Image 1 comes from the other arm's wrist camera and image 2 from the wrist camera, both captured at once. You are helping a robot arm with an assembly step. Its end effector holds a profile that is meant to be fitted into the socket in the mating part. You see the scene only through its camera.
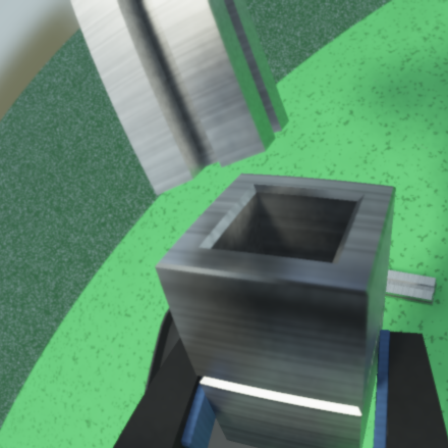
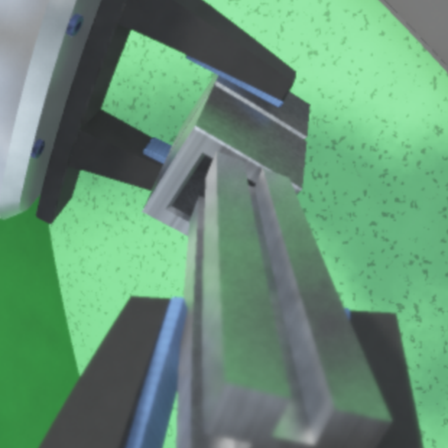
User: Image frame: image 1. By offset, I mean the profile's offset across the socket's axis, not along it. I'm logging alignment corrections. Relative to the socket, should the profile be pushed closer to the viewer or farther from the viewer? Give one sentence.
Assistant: It should be pushed closer to the viewer.

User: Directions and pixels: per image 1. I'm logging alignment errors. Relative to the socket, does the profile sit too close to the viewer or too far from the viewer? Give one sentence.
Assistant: It sits too far from the viewer.

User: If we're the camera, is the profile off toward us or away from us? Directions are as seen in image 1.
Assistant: away from us

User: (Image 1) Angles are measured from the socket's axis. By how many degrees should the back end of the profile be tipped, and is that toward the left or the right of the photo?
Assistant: 17°, toward the right.

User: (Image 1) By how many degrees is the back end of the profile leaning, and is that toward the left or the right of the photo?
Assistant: 17°, toward the left.

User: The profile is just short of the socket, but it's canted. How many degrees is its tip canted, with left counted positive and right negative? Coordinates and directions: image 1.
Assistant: -17°

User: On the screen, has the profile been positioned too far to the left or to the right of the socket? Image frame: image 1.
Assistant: It has been positioned too far to the left.

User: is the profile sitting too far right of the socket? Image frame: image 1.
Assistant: no

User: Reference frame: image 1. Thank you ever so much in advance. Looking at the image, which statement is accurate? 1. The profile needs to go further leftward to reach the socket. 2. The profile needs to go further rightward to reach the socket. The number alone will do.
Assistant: 2

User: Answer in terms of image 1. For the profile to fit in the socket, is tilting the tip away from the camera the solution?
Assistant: Yes

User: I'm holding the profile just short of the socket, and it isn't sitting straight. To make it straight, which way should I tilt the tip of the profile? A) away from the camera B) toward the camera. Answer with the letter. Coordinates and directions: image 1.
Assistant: A
